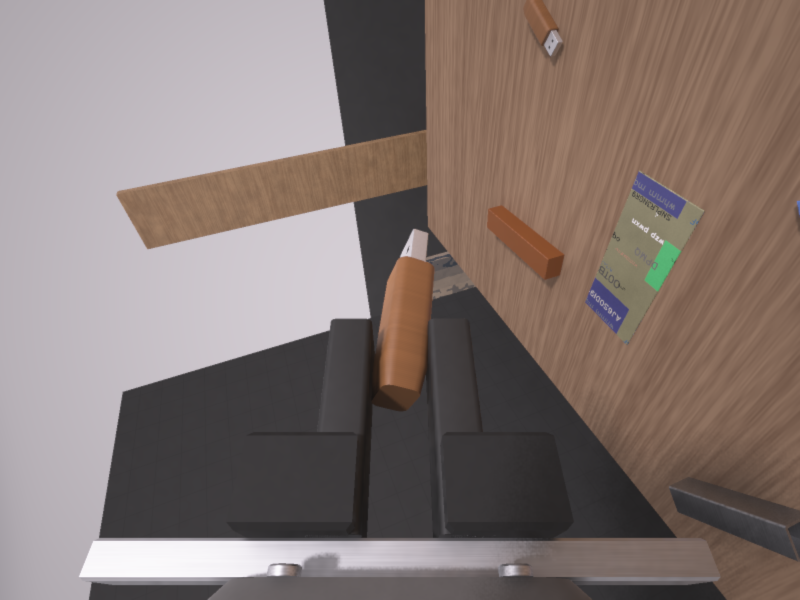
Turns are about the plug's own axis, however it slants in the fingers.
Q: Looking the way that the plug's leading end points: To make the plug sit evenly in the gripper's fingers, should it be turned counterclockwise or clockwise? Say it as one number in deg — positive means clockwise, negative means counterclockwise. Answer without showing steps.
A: -18
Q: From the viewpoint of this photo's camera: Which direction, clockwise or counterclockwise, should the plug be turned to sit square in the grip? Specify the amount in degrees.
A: counterclockwise, 18°
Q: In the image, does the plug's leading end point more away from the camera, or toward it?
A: away
